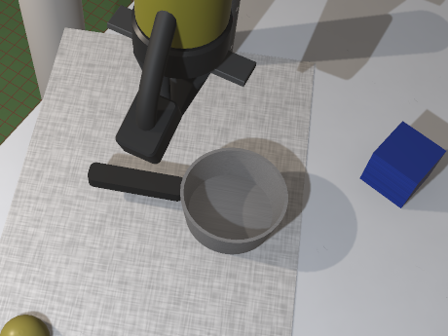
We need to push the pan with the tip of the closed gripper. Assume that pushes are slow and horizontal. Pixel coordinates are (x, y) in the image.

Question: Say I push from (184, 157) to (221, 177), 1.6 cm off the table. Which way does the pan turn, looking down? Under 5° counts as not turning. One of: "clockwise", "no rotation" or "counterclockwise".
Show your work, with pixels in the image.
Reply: In the image, it goes mostly right.
The center of mass is at (223, 204).
The push's line passes above the center of mass.
Pushing right, above the center of mass, turns it clockwise.
Answer: clockwise
